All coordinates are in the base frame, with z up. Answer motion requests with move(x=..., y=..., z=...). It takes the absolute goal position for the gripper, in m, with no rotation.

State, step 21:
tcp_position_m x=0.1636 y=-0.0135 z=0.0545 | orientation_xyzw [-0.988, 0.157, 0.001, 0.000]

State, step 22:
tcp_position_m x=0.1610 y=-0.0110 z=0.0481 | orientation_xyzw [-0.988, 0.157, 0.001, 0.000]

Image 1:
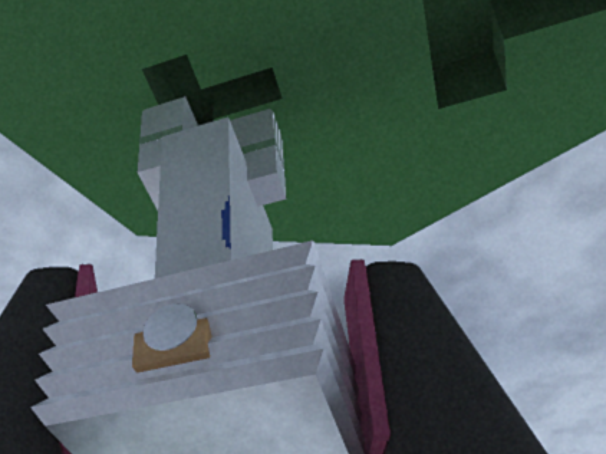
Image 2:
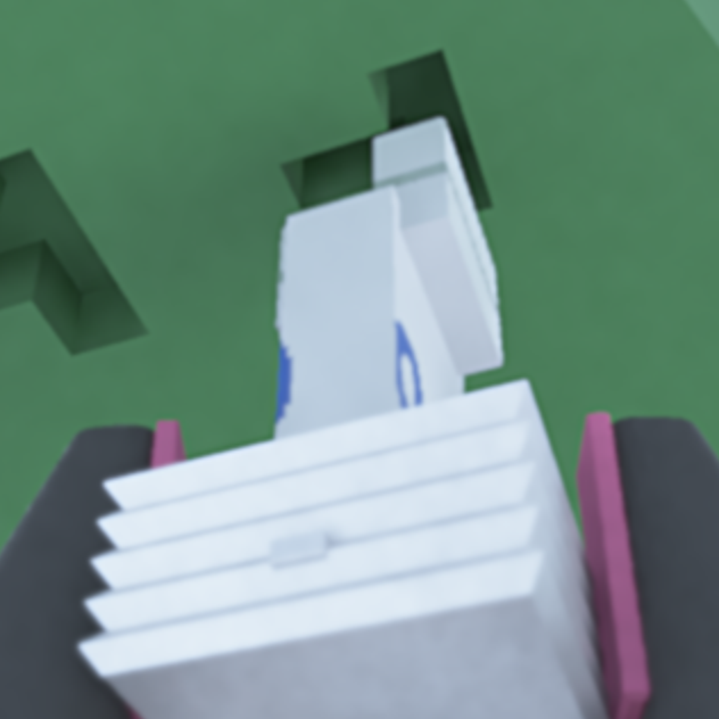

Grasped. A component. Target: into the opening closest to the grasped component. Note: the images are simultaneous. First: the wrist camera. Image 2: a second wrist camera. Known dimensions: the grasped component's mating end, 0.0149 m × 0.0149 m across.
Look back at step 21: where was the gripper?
x=0.1636 y=-0.0135 z=0.0545
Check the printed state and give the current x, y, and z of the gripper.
x=0.1610 y=-0.0110 z=0.0481
